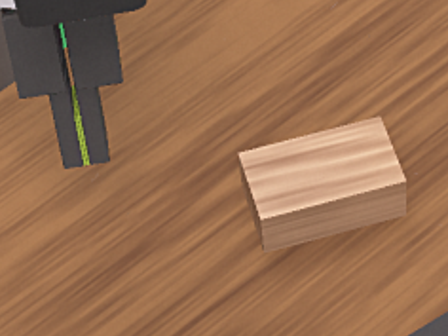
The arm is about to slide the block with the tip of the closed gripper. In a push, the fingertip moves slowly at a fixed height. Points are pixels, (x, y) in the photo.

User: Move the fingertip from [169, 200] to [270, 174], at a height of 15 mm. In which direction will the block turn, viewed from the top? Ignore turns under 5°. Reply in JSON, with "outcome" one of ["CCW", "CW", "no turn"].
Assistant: {"outcome": "CW"}
